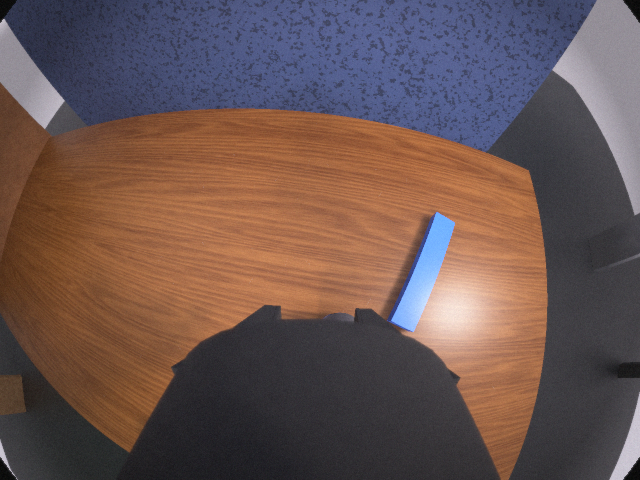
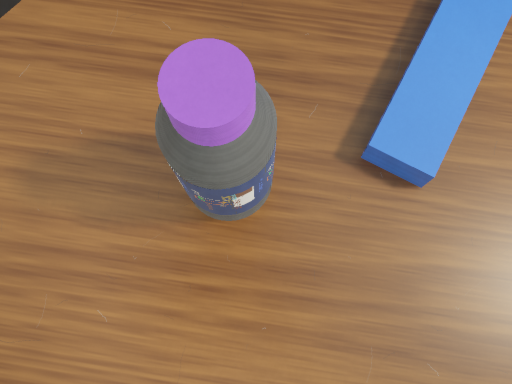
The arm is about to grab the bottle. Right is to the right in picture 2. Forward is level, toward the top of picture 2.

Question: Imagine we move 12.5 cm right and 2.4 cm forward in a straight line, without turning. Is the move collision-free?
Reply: Yes
